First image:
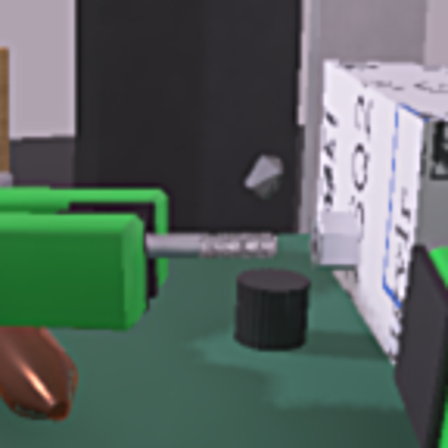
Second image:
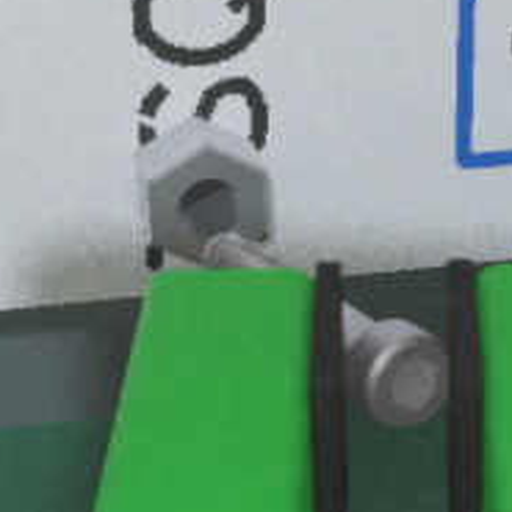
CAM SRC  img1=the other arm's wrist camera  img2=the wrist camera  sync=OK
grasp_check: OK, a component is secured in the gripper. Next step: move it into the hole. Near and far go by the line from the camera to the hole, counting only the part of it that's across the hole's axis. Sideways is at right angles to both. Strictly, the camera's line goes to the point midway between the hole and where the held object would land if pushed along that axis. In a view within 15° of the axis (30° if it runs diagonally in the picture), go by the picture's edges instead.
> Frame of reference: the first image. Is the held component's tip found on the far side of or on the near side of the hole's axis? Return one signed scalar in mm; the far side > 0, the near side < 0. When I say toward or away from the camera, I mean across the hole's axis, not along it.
0.4

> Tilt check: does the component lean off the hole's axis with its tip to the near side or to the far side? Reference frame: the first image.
Far side
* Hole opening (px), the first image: (315, 241)
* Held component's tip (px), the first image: (273, 246)
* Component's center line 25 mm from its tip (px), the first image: (163, 246)
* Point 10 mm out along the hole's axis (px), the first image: (269, 240)
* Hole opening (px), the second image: (209, 208)
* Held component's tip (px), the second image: (226, 257)
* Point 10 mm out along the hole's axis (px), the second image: (228, 248)
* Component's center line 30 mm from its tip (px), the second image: (389, 367)
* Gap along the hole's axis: 9.1 mm
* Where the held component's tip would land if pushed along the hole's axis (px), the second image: (209, 220)
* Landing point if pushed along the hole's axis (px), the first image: (314, 246)

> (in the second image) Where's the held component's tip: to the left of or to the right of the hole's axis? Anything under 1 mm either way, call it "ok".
ok

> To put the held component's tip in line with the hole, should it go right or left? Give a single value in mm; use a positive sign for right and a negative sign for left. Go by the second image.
0.5

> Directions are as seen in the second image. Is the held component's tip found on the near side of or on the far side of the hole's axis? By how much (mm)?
Far side, 1.1 mm

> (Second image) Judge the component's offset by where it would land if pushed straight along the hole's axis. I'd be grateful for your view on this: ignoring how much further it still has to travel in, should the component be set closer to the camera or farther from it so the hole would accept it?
closer
